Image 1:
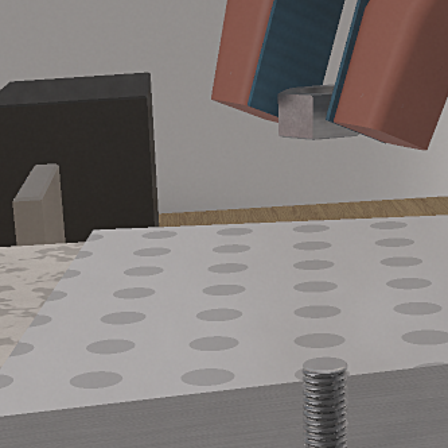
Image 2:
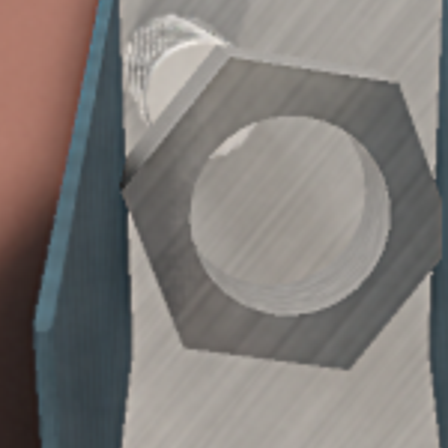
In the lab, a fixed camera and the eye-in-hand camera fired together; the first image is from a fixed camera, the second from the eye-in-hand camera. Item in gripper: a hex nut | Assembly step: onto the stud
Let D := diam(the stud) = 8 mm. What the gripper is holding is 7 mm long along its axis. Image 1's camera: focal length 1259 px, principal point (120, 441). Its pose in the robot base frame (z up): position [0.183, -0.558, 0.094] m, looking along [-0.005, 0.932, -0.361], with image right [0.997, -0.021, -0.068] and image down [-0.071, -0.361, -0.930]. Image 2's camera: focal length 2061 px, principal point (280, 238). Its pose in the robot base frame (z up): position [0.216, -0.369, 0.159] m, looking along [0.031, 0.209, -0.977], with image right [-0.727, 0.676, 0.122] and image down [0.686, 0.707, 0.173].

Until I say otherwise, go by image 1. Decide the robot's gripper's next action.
It's lined up and straight, so guide it straight on.
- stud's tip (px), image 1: (324, 363)
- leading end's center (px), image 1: (323, 133)
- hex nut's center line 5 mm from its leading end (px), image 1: (323, 101)
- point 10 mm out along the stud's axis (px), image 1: (324, 307)
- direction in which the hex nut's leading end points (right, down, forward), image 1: [0.07, 0.93, 0.36]
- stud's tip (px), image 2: (202, 99)
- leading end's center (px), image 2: (272, 192)
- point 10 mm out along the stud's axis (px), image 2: (216, 117)
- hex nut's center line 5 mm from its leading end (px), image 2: (285, 209)
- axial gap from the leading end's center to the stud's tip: 38.8 mm
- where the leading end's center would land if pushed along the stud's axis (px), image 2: (202, 102)
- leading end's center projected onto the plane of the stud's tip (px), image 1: (325, 363)
